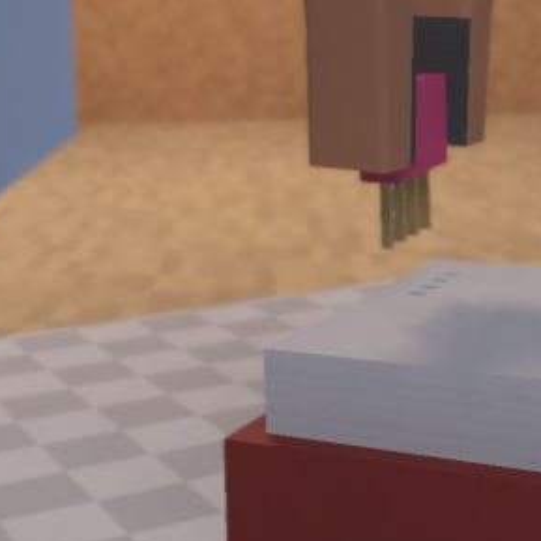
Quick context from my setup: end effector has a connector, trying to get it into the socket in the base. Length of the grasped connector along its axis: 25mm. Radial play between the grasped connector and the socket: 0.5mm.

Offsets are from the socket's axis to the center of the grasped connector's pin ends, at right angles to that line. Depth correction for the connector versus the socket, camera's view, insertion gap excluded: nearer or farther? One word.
farther
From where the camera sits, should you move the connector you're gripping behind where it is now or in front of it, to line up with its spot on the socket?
Behind
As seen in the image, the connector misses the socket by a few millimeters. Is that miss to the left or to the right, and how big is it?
To the left, 4.5 mm
